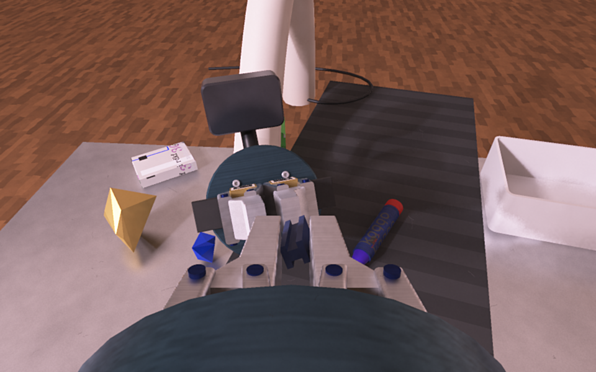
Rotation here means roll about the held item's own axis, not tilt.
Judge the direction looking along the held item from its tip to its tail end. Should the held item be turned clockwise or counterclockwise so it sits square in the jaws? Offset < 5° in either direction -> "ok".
counterclockwise
